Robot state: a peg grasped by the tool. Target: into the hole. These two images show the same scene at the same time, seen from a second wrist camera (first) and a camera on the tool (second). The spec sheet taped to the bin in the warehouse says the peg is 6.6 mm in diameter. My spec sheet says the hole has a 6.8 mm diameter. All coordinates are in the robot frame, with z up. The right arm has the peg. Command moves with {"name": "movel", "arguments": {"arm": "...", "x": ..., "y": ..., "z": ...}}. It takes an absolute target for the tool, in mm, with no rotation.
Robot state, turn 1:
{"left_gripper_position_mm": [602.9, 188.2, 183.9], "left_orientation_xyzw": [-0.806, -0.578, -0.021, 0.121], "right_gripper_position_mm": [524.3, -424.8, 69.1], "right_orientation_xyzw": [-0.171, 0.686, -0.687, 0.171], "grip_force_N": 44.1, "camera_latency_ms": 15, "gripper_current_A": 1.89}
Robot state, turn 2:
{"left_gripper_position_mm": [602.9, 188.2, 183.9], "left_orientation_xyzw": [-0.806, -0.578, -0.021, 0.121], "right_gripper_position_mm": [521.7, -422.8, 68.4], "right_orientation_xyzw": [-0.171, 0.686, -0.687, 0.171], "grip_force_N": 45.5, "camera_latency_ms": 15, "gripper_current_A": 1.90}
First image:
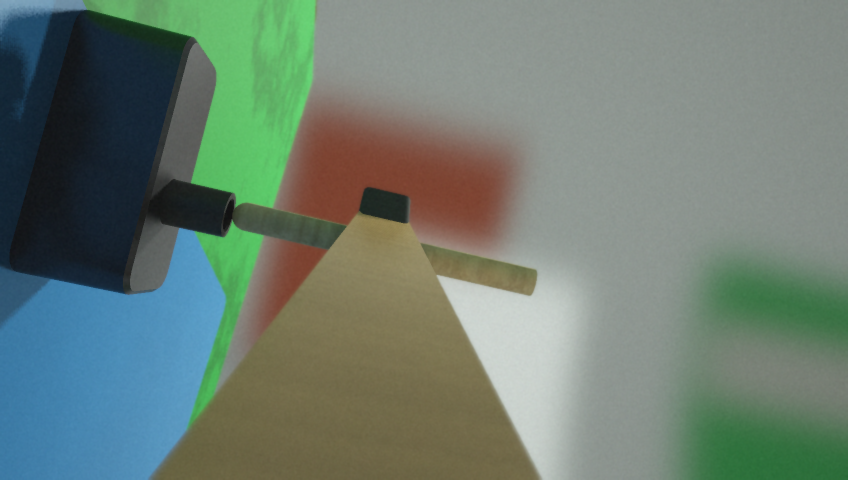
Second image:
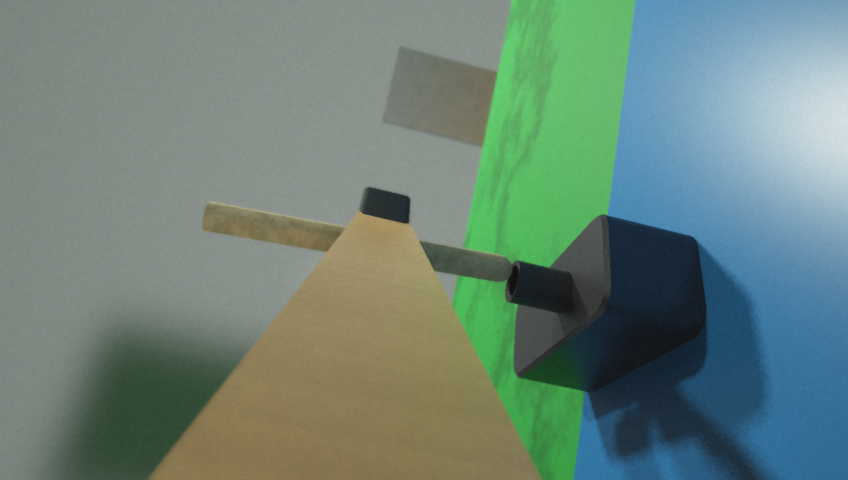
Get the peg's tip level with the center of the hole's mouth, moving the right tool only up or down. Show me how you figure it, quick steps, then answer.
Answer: Now at [521.7, -422.8, 68.4]
Move by [0.0, 0.0, -0.2]
x: 521.7 + 0.0 = 521.7
y: -422.8 + 0.0 = -422.8
z: 68.4 - 0.2 = 68.2
Answer: {"name": "movel", "arguments": {"arm": "right", "x": 521.7, "y": -422.8, "z": 68.2}}
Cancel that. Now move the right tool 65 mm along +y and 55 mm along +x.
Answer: {"name": "movel", "arguments": {"arm": "right", "x": 576.7, "y": -357.8, "z": 68.4}}
